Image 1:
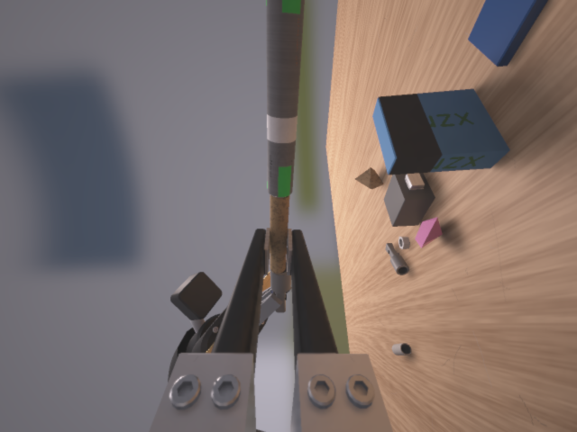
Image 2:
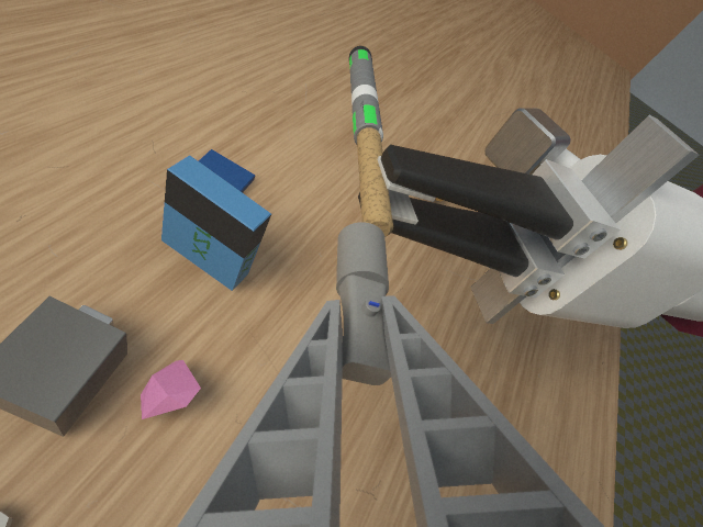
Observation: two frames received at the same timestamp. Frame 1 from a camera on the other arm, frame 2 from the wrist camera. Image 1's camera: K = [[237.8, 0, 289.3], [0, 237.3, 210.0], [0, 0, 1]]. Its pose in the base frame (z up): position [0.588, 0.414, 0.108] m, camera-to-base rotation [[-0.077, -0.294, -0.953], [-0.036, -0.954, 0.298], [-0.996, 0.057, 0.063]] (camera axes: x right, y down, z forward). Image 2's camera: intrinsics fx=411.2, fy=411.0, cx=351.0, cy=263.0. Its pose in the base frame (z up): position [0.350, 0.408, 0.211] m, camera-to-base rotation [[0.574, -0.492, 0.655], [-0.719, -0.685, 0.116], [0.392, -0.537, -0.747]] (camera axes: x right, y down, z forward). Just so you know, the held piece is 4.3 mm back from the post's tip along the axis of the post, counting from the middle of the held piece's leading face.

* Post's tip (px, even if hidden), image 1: (277, 268)
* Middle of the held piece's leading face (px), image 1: (280, 266)
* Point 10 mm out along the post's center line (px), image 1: (277, 278)
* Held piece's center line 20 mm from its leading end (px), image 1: (280, 285)
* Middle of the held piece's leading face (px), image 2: (361, 239)
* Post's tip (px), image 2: (378, 230)
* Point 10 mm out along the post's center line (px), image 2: (380, 253)
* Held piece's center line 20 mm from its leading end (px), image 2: (362, 292)
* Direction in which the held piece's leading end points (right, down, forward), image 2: [0.00, -0.74, 0.68]
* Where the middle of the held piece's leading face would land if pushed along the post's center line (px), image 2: (360, 229)
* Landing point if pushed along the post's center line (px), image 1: (281, 262)

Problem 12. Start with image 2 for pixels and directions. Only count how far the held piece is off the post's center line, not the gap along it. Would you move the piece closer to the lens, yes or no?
No

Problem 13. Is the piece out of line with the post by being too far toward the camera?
Yes

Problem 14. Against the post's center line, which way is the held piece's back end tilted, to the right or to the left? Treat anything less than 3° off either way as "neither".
neither

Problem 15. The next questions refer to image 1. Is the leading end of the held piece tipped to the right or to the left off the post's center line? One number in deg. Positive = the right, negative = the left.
-1.2
